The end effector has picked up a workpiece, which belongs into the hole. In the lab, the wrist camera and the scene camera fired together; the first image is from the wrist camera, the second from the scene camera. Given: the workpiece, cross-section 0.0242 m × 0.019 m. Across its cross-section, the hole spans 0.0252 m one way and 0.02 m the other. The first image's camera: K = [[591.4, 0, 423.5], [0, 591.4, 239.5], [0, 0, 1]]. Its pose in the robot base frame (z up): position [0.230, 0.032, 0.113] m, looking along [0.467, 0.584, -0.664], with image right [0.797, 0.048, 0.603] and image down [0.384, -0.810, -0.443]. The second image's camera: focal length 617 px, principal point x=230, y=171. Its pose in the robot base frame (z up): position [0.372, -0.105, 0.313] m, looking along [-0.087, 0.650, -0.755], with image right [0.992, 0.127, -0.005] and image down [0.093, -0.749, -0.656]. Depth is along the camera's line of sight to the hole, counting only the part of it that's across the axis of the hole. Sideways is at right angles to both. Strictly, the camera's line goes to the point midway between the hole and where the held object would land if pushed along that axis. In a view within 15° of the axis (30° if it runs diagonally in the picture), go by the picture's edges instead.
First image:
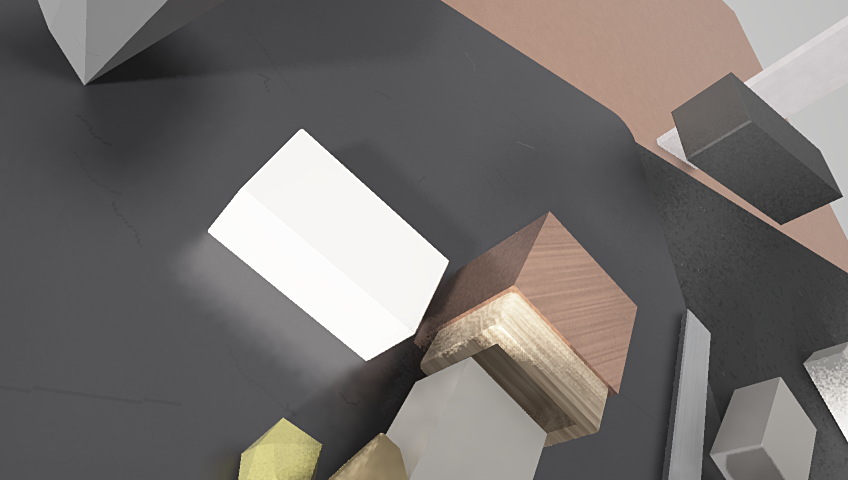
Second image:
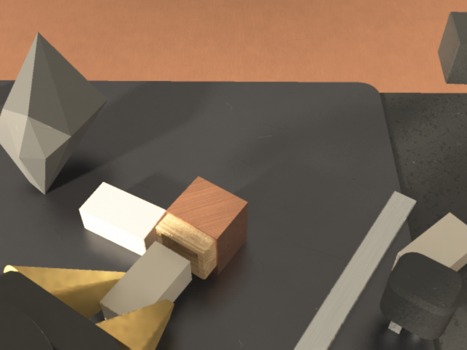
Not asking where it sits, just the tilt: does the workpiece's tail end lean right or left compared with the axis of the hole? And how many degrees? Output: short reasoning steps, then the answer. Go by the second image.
Tip at x=174, y=259
30 mm back along its center line: x=140, y=299
If it were straight, that would be at x=140, y=299
The difference has a component of 0.0 px left
At about 1.86 px/mm, that's 0.0 / 1.86 = 0.0 mm
Its tail end leans asin(0.0 / 30) = 0° that way
=> 0 degrees
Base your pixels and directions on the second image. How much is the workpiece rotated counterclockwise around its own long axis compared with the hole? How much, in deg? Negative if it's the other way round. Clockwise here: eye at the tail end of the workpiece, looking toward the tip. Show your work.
Across its tip, its midline runs from x=157, y=249 to x=191, y=270
Matched to the hole, that would run from x=157, y=249 to x=191, y=270
So it's rolled about 0°
=> 0
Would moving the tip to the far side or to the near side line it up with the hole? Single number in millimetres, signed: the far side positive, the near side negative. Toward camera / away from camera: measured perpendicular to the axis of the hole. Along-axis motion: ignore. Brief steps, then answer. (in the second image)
The second image: tip at x=174, y=259, hole at x=180, y=253
The first image: tip at x=479, y=406, hole at x=504, y=397
Let g be the gap along the axis, d the offset away from the second image's camera, and s the offset to the right in the second image
s ≈ -0.4 mm
In the second image it looks 4.9 mm out along the axis: 0.91 g + 0.41 d = 4.9
In the first image it looks -4.2 mm across the axis (right is positive): -0.83 d + 0.55 s = -4.2
Solving: g = 3.2 mm, d = 4.8 mm
=> -4.8
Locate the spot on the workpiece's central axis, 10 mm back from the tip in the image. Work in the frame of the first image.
x=463, y=442
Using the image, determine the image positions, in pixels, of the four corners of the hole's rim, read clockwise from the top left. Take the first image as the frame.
x=437, y=371, x=497, y=343, x=576, y=424, x=510, y=444
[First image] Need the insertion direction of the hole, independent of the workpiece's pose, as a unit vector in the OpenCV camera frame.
[0.40, -0.55, 0.73]
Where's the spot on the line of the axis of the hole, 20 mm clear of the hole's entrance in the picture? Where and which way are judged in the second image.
x=158, y=279
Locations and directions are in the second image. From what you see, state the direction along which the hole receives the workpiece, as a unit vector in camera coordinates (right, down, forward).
[0.56, -0.63, 0.54]
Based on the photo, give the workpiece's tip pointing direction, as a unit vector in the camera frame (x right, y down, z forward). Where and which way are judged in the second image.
[0.56, -0.63, 0.54]
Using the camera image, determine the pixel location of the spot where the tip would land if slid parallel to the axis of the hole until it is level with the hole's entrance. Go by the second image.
x=177, y=255
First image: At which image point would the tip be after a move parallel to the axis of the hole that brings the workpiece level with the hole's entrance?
x=484, y=395
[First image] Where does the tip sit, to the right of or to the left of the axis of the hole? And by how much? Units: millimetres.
4.2 mm left
